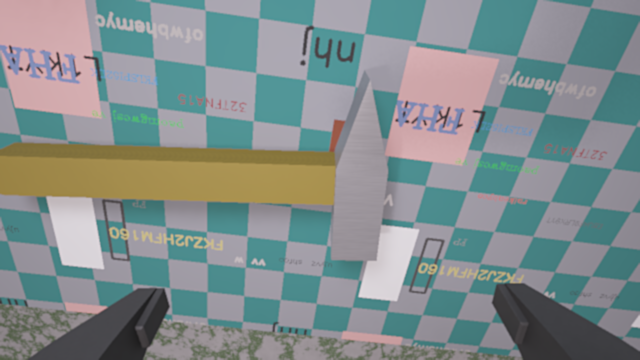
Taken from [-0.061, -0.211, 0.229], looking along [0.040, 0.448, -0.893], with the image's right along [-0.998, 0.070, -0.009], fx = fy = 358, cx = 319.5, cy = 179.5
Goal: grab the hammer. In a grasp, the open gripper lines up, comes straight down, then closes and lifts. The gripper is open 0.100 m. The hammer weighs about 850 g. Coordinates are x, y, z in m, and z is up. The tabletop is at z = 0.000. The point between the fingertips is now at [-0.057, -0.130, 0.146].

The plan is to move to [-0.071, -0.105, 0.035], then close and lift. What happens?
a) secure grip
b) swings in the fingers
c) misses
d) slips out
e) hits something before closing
c
